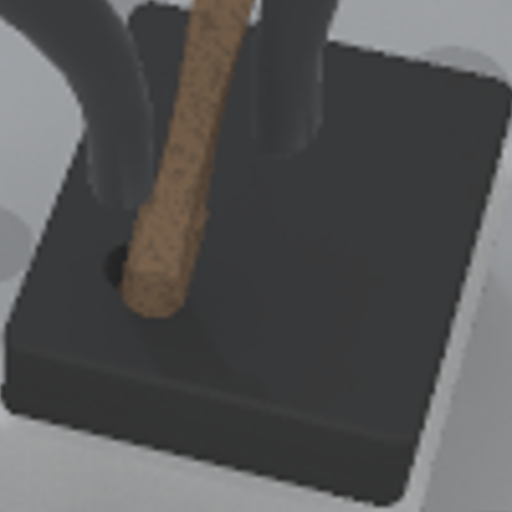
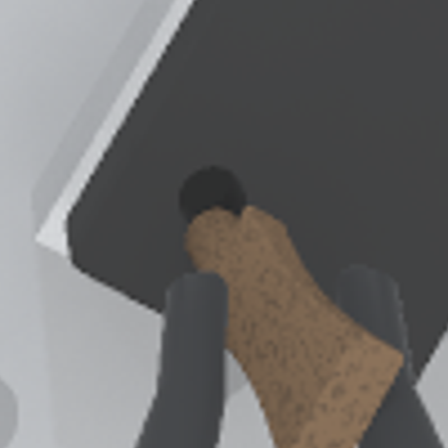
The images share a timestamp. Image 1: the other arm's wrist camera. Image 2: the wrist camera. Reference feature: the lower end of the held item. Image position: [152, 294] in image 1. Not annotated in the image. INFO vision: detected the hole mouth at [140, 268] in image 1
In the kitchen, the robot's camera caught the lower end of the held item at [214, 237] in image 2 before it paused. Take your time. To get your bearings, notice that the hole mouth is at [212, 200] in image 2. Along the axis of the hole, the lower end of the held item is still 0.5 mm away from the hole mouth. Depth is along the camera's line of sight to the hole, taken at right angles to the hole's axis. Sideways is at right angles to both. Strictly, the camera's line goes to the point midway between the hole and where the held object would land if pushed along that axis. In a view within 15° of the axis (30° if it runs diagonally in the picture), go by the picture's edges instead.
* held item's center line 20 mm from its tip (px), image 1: [185, 163]
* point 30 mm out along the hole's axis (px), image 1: [161, 63]
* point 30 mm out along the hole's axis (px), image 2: [260, 288]
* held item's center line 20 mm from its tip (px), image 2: [261, 301]
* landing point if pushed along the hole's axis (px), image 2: [213, 236]
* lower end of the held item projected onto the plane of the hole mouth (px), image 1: [152, 297]
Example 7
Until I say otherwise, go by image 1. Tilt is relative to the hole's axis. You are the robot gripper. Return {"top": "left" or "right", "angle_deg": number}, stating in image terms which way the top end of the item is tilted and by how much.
{"top": "right", "angle_deg": 5}
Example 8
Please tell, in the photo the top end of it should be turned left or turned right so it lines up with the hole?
left
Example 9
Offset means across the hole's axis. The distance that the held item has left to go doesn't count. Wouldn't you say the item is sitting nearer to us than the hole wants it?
Yes
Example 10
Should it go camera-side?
No.
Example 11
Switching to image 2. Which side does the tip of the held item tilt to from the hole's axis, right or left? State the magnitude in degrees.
left, 4°
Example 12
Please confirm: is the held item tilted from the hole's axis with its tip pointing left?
yes
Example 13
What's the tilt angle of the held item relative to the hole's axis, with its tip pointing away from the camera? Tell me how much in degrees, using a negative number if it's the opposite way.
-4
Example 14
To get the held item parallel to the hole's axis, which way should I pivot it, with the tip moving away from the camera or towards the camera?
away
